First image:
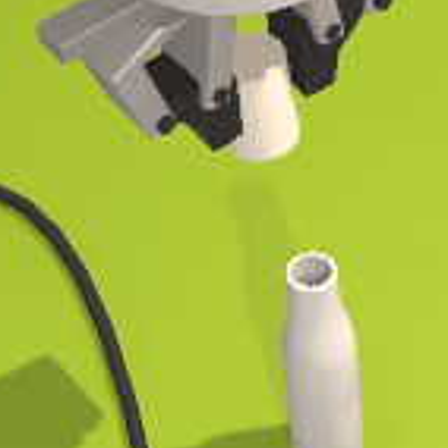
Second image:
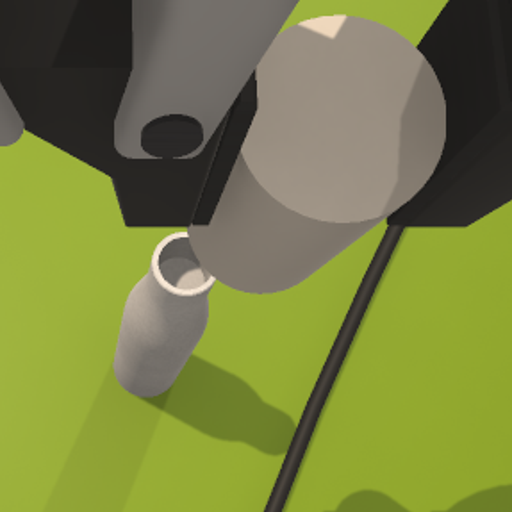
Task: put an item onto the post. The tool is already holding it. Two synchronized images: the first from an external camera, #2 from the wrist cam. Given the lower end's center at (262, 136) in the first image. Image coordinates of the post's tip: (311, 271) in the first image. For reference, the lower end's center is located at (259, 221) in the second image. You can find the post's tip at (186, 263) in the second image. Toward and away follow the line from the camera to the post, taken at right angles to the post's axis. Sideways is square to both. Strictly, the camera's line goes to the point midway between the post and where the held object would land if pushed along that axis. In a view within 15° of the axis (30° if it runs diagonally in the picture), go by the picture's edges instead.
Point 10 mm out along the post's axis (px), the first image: (308, 245)
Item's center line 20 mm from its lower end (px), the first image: (249, 72)
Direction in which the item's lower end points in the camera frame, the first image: [0.13, 0.63, 0.77]
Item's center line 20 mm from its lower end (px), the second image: (320, 144)
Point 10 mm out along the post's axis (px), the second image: (195, 239)
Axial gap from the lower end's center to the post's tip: 40.5 mm
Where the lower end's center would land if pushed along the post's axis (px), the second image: (199, 326)
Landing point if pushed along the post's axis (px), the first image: (275, 246)
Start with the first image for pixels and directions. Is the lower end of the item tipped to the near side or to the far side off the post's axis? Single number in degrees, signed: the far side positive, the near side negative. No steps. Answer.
-6
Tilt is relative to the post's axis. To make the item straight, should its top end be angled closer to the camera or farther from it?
It should be angled closer to the camera.
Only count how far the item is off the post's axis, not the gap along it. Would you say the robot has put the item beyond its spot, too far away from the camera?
Yes
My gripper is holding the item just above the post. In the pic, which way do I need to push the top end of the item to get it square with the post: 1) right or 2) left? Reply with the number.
1
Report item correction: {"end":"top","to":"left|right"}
{"end":"top","to":"right"}
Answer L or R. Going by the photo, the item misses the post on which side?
L
